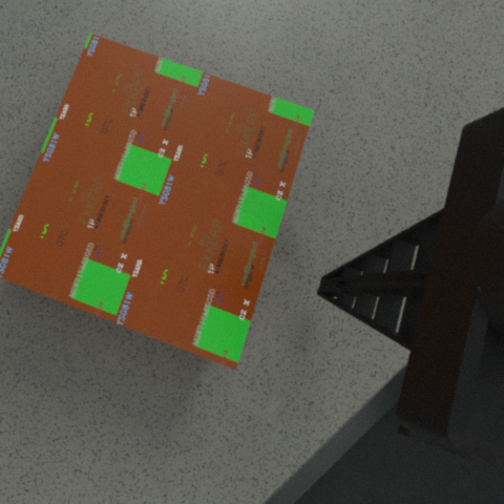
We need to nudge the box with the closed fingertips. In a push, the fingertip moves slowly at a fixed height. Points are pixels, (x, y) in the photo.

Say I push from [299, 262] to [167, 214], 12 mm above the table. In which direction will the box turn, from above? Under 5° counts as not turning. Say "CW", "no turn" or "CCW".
no turn
